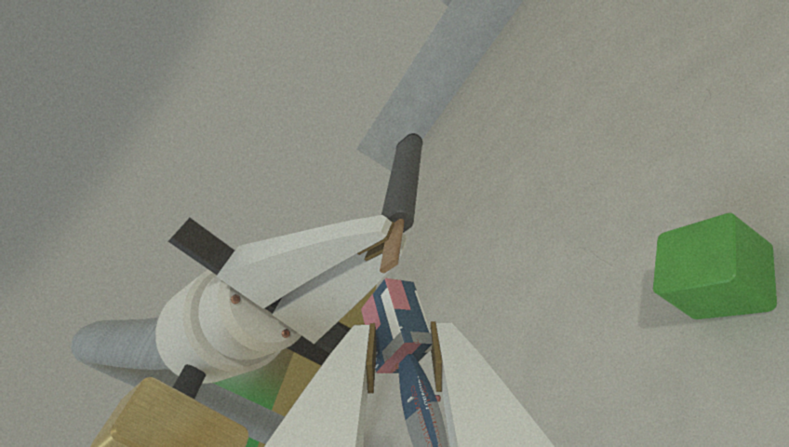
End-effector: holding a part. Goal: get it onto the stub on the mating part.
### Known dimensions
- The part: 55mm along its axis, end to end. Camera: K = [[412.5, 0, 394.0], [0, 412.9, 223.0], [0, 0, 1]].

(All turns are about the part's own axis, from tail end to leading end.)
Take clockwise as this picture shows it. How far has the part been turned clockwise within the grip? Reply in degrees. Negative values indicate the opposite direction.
+31.7

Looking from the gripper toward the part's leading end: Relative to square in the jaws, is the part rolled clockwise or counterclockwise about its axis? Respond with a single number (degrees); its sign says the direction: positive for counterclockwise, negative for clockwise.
-31.7
